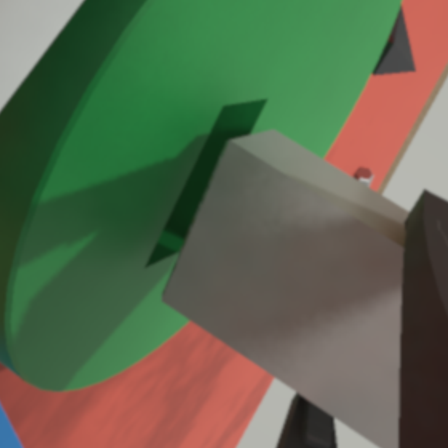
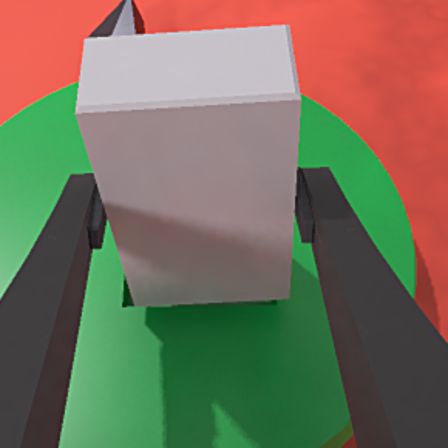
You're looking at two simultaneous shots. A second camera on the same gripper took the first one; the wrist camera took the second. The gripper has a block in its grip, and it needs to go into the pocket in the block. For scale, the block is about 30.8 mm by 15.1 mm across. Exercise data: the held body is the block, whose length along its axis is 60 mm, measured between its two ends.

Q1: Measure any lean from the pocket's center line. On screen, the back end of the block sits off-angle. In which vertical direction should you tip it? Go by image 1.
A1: Down
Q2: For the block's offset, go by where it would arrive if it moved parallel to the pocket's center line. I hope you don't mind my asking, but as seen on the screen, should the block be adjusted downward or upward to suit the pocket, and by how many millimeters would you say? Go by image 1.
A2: Upward, 3 mm
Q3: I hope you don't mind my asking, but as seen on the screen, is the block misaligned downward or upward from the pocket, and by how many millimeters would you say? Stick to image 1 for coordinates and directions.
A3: Downward, 3 mm
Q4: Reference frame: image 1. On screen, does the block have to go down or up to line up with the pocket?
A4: Up
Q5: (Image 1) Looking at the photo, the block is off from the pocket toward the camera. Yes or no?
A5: Yes
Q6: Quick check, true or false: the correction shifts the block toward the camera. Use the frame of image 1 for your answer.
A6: False
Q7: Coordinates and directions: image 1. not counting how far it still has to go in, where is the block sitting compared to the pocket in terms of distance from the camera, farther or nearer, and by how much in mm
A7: nearer, 1 mm
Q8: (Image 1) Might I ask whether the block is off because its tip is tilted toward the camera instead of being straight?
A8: No
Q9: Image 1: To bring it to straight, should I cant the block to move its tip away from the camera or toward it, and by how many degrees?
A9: Tip toward the camera, 2°
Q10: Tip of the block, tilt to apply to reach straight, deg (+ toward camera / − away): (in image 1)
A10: 2°
